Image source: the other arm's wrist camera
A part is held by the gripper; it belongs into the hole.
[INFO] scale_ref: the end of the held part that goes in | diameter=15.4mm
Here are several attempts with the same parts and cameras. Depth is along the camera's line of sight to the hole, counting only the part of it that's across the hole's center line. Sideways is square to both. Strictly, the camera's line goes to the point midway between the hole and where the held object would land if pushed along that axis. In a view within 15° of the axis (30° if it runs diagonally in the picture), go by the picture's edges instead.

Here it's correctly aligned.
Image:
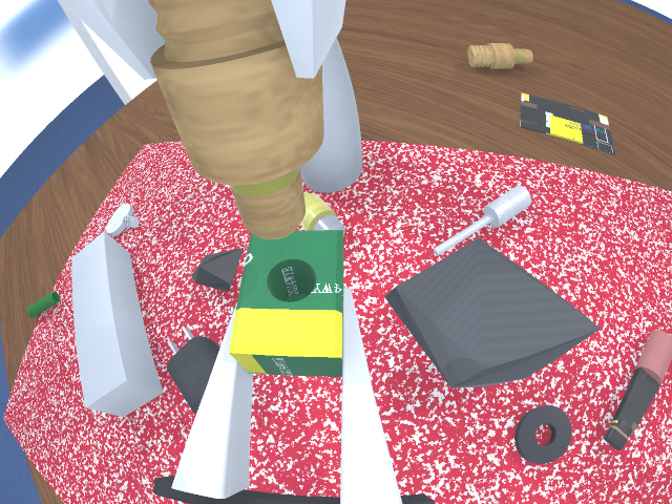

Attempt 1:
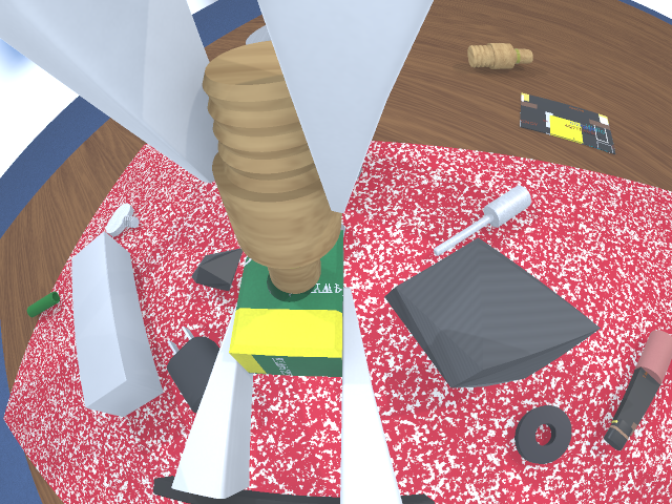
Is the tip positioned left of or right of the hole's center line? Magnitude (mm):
right, 1.7 mm
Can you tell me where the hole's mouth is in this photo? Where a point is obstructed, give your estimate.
(291, 279)
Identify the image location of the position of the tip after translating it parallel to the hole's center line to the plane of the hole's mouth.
(296, 279)
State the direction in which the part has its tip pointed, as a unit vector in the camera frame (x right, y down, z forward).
[-0.01, 0.59, 0.81]
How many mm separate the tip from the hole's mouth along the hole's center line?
2.5 mm

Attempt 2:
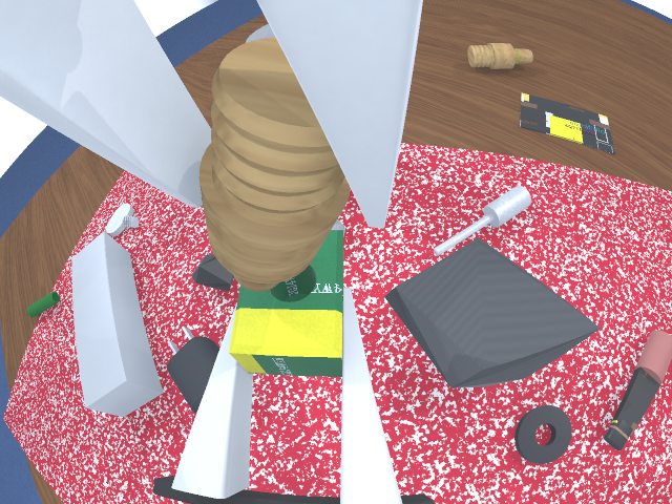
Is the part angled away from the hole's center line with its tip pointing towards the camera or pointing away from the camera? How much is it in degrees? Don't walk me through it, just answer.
away, 15°
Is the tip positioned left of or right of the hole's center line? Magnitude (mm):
left, 8.7 mm
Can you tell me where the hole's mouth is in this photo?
(291, 279)
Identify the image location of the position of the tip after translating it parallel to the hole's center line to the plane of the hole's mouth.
(263, 283)
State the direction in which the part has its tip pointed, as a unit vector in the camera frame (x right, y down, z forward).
[-0.28, 0.44, 0.86]
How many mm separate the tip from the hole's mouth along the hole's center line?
7.9 mm

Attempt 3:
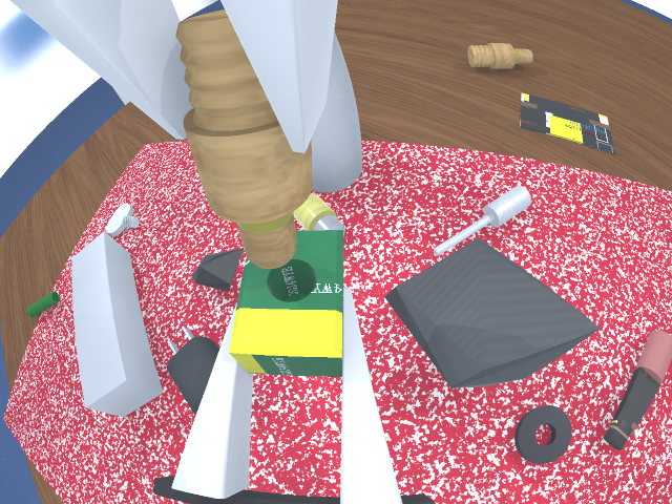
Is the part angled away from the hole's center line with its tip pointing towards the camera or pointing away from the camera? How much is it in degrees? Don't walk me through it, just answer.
towards, 6°
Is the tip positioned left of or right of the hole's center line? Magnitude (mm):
left, 3.3 mm
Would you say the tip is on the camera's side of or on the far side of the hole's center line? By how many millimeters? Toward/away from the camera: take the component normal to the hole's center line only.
far side, 5.0 mm
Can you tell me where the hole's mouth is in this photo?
(291, 279)
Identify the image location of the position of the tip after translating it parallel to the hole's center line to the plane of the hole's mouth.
(277, 270)
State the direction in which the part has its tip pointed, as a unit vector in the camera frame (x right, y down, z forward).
[0.00, 0.68, 0.73]
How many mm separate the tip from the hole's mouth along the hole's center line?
9.9 mm

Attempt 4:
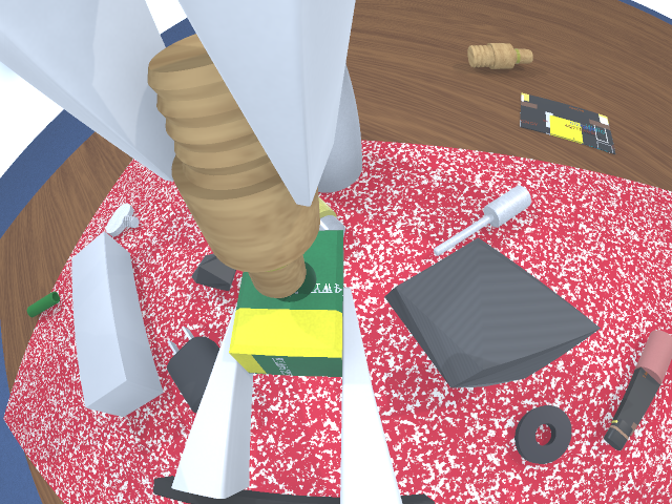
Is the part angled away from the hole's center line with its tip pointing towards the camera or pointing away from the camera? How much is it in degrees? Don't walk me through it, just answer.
towards, 1°
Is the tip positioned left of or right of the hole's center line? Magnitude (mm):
left, 3.1 mm
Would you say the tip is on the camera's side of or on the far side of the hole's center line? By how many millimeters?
camera's side, 3.4 mm
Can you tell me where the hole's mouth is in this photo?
(291, 279)
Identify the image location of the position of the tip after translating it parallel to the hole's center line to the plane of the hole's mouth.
(284, 291)
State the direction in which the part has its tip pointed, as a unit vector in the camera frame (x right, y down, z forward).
[0.03, 0.59, 0.81]
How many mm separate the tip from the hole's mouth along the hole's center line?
8.0 mm

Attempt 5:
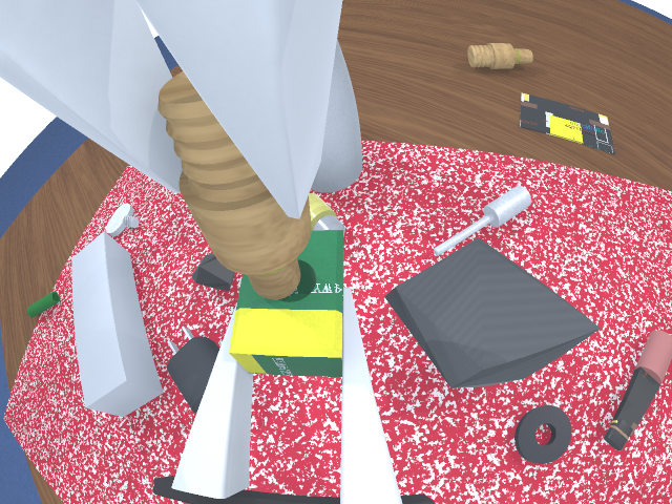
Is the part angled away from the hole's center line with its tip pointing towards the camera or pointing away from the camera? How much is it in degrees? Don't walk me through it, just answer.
towards, 2°
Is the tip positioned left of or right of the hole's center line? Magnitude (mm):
left, 4.4 mm
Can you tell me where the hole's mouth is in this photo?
(291, 279)
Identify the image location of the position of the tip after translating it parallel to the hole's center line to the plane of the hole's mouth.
(277, 281)
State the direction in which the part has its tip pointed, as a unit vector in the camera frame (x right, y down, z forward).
[0.04, 0.61, 0.79]
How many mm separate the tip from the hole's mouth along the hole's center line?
0.4 mm
